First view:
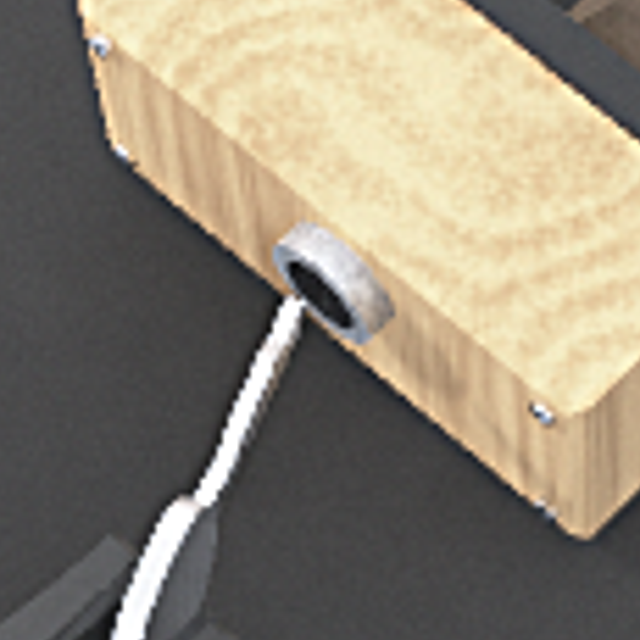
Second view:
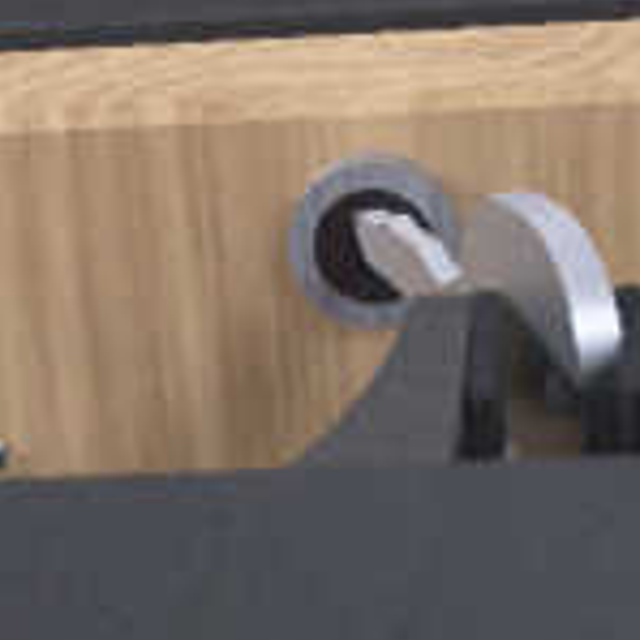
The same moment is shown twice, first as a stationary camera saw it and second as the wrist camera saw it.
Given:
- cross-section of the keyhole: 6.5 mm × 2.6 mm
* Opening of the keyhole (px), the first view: x=320, y=295
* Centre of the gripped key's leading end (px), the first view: x=296, y=302
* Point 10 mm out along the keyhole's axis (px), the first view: x=267, y=345
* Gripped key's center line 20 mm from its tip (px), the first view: x=238, y=434
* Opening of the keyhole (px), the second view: x=373, y=247
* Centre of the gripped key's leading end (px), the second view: x=367, y=220
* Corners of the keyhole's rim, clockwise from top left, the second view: x=358, y=216, x=383, y=215, x=388, y=277, x=363, y=278
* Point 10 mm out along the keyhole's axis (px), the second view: x=365, y=277
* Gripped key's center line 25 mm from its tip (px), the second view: x=452, y=291
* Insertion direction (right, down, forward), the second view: [0.01, -0.31, 0.95]
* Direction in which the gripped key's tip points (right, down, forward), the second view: [-0.36, -0.28, 0.89]
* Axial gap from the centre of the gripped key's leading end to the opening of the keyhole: 4.2 mm
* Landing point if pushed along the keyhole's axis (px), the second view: x=370, y=209
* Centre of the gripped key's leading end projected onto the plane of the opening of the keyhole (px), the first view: x=318, y=281
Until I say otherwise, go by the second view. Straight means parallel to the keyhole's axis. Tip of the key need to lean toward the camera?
Yes
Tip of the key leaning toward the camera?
No
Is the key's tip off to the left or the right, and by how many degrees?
The left, 20.8°
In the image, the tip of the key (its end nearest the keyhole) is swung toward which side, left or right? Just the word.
left
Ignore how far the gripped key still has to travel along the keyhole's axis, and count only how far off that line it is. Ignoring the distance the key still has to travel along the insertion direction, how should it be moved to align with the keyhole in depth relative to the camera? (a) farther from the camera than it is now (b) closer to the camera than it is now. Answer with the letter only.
a
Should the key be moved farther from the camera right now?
Yes
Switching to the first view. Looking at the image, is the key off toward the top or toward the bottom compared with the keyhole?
It's off toward the top of the image.
